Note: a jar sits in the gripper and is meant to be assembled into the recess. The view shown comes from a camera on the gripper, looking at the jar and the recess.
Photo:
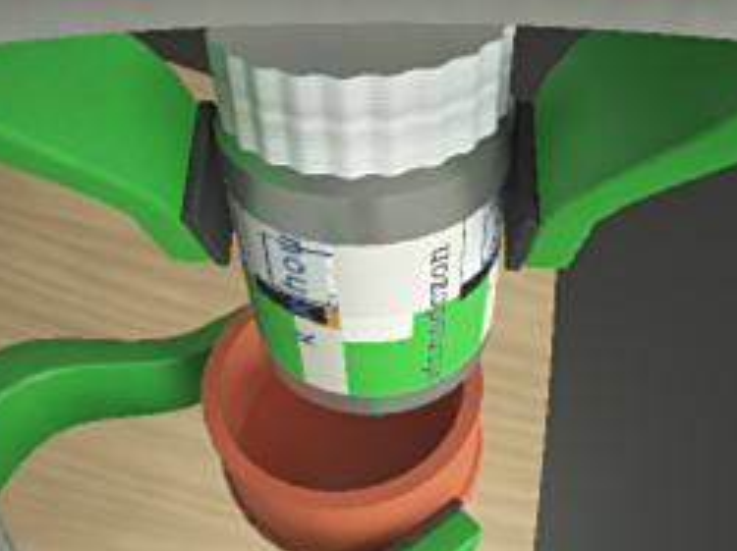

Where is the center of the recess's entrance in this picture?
[340, 378]
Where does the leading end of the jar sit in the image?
[374, 324]
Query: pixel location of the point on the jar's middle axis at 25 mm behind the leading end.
[368, 211]
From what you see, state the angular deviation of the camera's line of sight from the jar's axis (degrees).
40°
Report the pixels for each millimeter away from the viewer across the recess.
4.7
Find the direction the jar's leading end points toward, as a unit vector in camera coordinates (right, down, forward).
[0.02, 0.74, 0.67]
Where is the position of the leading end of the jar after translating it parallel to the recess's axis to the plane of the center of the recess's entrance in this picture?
[377, 361]
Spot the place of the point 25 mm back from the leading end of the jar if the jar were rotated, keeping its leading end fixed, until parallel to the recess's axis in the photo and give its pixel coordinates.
[364, 217]
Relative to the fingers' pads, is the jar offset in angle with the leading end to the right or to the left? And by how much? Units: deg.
0°
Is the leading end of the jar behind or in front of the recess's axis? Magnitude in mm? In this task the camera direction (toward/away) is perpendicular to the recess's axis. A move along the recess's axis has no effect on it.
Behind, 2.6 mm
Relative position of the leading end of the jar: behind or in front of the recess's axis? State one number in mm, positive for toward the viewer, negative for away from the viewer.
-2.6
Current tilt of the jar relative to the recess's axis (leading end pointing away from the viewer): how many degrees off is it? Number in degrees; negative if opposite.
-3
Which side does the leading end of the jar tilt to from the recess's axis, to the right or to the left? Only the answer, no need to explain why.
Left
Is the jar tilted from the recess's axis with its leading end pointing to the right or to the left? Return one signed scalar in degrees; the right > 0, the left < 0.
-2
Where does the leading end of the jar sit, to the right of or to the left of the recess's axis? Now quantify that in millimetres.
Right, 7.0 mm
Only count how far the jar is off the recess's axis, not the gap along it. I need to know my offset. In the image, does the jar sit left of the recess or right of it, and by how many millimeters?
Right of it, 7.0 mm
